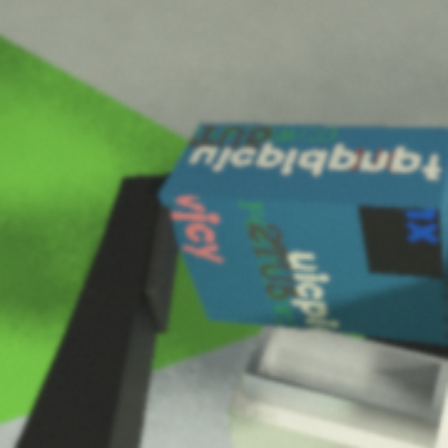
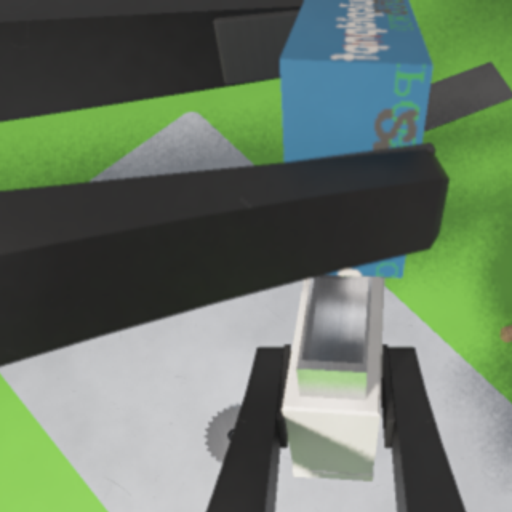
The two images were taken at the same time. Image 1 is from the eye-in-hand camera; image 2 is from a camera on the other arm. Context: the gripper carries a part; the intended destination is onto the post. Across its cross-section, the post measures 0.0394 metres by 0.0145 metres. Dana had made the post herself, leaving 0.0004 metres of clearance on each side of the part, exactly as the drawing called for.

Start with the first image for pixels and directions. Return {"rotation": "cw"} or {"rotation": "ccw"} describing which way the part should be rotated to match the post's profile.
{"rotation": "cw"}
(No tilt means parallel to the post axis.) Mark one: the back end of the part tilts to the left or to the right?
left
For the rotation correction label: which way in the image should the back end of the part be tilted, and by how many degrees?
Right, 9°
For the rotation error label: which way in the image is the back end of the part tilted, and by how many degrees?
Left, 9°
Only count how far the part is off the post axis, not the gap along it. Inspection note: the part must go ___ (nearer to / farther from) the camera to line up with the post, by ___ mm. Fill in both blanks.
Nearer to, 2 mm
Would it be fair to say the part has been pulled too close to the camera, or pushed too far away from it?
pushed
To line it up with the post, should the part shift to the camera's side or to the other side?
the camera's side
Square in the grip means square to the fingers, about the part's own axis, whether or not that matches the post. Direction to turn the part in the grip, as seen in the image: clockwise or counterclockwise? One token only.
counterclockwise
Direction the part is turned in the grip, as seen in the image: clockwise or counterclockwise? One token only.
clockwise
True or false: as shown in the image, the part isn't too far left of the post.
False
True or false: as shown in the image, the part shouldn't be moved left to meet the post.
True
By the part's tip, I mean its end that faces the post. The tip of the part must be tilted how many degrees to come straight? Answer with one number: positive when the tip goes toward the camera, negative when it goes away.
-4°
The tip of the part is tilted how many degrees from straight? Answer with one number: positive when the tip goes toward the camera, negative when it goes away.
+4°
